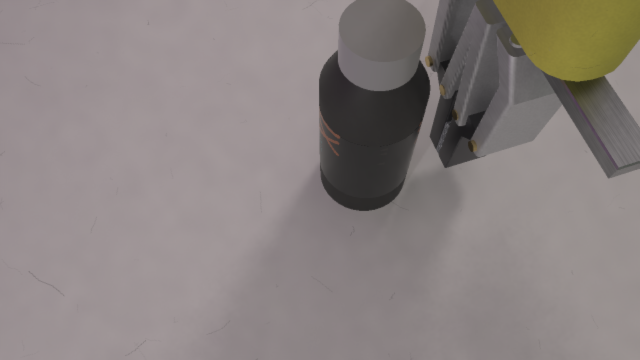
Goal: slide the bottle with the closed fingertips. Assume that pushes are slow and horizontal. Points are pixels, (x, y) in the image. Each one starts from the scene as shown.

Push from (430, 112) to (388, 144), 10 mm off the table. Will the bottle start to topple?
No.

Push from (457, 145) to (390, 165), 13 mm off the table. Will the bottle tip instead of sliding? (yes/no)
no

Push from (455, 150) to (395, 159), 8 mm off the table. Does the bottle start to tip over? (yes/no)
no
